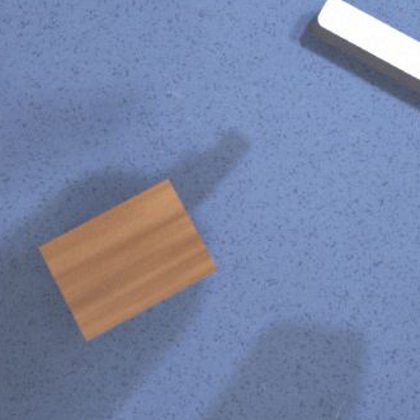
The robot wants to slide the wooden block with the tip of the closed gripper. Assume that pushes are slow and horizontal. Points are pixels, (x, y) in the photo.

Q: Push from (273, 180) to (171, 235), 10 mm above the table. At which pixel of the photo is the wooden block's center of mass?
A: (129, 257)

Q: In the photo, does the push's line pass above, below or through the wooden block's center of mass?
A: Through it

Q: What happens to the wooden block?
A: It slides along with almost no turn.
